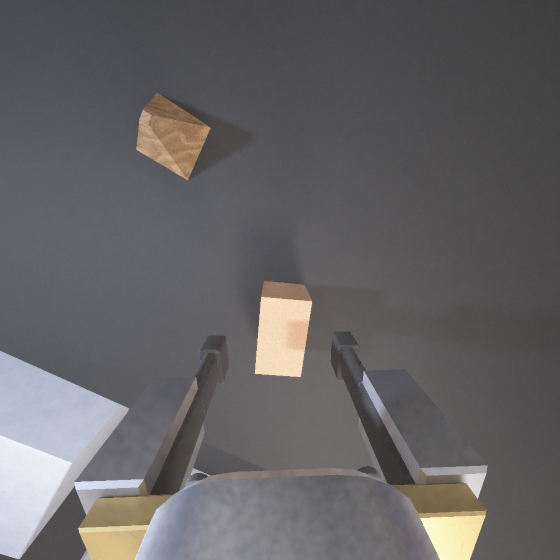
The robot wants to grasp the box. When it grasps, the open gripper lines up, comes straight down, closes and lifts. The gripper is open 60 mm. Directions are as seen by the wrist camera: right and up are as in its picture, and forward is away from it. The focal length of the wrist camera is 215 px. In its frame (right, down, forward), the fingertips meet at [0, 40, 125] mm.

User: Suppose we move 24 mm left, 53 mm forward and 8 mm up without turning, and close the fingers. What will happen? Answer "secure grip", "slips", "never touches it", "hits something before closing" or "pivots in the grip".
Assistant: hits something before closing

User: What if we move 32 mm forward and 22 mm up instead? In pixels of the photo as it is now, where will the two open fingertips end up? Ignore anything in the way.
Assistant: [238, 306] and [320, 303]

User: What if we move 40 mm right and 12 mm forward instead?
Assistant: [294, 345] and [389, 342]
